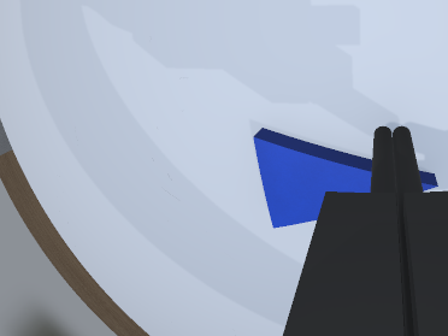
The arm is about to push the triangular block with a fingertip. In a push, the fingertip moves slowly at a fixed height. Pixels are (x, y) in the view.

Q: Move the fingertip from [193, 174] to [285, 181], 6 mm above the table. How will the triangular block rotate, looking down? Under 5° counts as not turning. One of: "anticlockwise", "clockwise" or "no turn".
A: no turn
